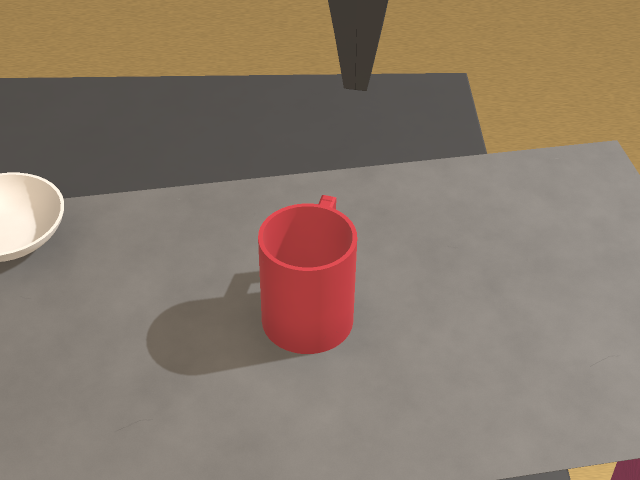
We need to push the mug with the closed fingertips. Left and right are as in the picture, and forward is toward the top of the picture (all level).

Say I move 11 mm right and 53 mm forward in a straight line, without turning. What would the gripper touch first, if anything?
Nothing
